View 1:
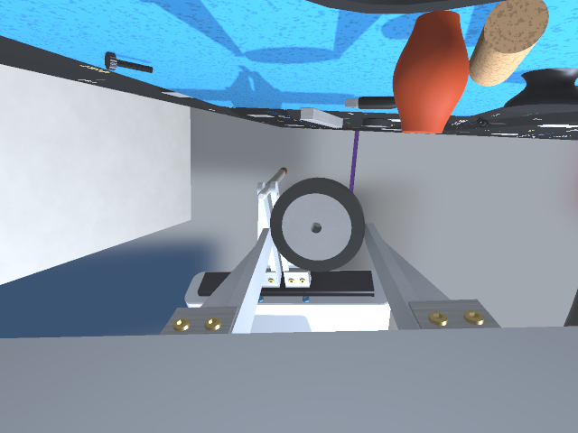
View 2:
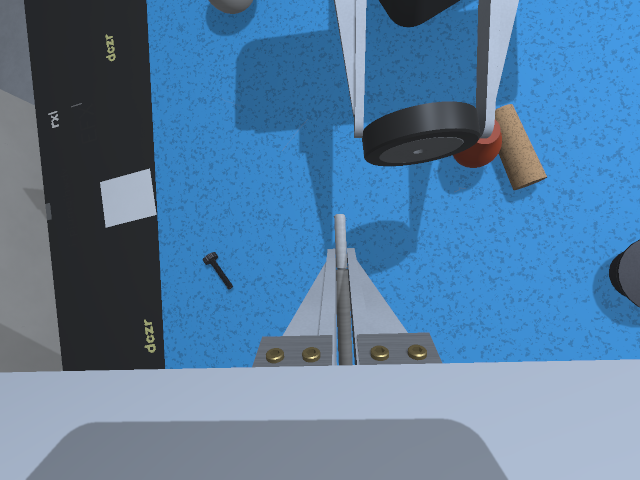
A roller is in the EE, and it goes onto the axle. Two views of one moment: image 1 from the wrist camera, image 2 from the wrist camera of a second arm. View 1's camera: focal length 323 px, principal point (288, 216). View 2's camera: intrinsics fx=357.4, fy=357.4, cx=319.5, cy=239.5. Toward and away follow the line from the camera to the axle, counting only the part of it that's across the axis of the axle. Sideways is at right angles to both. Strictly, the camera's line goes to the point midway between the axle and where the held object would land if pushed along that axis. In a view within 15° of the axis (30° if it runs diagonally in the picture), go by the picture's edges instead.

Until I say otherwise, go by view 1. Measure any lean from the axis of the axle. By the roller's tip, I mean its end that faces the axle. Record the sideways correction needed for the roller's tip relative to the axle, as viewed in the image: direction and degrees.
Left, 5°
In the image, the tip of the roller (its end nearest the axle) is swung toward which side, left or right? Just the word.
right
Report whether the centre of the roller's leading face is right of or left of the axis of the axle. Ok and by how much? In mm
Right, 32 mm
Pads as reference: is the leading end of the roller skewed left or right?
Right
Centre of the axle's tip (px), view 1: (261, 196)
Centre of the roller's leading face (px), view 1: (318, 221)
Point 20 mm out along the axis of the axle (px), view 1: (252, 205)
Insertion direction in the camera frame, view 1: [0.13, -0.29, 0.95]
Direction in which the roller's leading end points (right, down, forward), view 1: [0.20, -0.26, 0.95]
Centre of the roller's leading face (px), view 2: (420, 151)
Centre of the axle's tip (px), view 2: (339, 214)
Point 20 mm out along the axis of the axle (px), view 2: (337, 166)
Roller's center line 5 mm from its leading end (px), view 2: (418, 138)
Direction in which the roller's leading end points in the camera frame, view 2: [0.11, 0.99, -0.05]
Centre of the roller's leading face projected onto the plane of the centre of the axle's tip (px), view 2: (422, 208)
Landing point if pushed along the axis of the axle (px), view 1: (320, 209)
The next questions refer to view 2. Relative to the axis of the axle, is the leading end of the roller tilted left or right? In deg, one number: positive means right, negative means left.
5
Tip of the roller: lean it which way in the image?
Left
